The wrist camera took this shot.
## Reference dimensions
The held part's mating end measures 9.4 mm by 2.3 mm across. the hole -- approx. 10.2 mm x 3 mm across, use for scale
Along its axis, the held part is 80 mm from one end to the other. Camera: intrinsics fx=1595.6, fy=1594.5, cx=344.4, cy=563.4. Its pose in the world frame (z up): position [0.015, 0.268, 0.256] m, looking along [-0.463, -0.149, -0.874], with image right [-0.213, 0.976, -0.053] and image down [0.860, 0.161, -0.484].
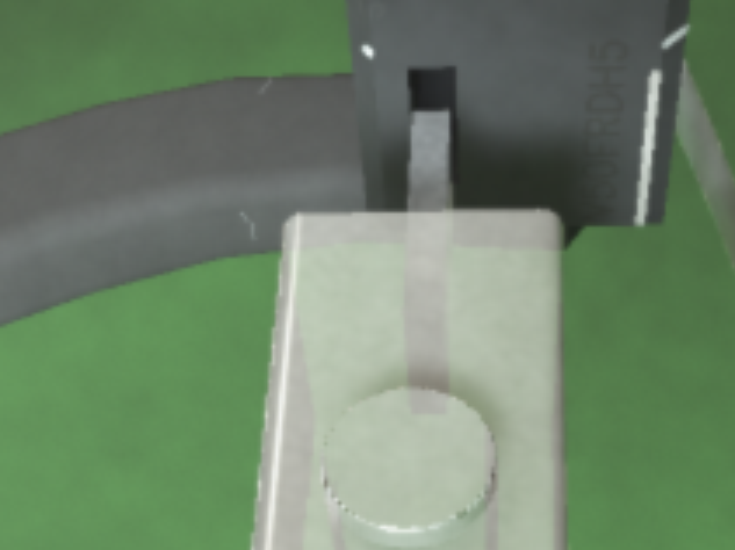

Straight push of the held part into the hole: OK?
Yes. It's lined up and straight, so push it straight in.
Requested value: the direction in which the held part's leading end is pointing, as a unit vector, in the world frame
[-0.99, -0.16, -0.05]
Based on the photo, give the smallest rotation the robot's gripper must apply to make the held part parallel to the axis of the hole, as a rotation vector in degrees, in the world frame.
[0, 0, 0]
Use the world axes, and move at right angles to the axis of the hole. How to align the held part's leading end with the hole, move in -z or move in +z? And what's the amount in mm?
-z, 0.3 mm
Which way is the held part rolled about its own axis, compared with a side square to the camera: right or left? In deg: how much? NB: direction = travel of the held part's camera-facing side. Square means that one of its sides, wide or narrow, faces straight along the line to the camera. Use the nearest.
left, 4°
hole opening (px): (434, 128)
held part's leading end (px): (433, 164)
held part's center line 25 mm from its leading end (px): (422, 485)
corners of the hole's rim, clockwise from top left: (407, 68), (455, 66), (459, 184), (414, 185)
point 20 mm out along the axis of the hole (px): (425, 369)
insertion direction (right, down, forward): [0.06, -0.85, 0.52]
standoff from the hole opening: 3.5 mm
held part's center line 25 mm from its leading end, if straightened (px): (422, 485)
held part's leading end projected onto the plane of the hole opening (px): (435, 125)
